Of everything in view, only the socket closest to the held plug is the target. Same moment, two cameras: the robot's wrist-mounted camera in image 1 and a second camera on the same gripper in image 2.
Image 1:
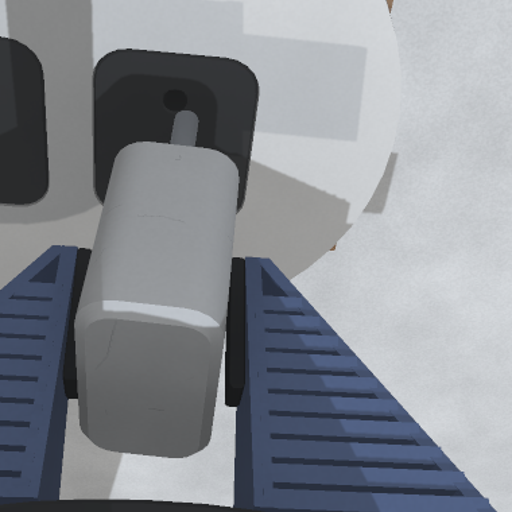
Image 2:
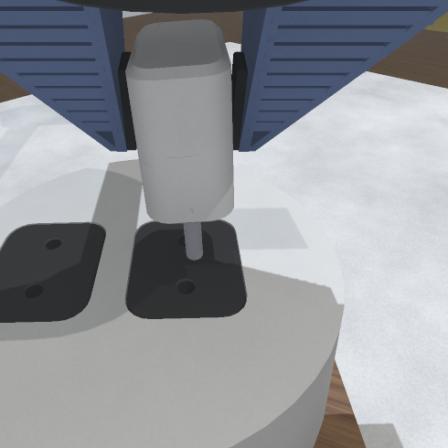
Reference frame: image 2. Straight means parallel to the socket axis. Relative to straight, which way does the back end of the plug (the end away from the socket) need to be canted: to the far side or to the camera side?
Far side
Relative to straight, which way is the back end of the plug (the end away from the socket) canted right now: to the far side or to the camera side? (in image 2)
Camera side
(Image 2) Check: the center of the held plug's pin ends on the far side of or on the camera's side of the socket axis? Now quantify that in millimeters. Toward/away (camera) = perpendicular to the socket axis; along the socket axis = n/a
far side, 2.6 mm
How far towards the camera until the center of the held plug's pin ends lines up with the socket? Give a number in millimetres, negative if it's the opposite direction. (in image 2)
2.6
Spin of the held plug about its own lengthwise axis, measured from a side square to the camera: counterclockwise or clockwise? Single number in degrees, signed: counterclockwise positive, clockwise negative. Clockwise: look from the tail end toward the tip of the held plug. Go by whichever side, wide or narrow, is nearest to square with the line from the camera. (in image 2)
-2
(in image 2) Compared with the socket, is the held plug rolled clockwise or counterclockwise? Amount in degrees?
0 degrees
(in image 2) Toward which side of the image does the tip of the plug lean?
Right
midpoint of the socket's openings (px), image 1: (172, 142)
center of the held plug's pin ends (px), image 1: (184, 159)
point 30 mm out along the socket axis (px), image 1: (161, 239)
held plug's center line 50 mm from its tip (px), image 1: (150, 365)
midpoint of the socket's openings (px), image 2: (185, 261)
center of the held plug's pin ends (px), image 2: (193, 230)
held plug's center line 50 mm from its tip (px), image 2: (179, 64)
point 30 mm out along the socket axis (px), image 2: (182, 172)
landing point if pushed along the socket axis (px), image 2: (194, 255)
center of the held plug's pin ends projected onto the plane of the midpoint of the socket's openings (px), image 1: (186, 132)
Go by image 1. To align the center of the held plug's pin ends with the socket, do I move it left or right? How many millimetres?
left, 2.6 mm
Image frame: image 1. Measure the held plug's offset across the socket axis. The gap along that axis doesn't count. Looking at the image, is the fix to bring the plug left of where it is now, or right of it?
The fix is to bring it left.
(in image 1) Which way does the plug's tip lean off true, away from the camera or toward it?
Toward
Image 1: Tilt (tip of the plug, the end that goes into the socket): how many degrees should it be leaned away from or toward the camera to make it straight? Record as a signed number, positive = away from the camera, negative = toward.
4°
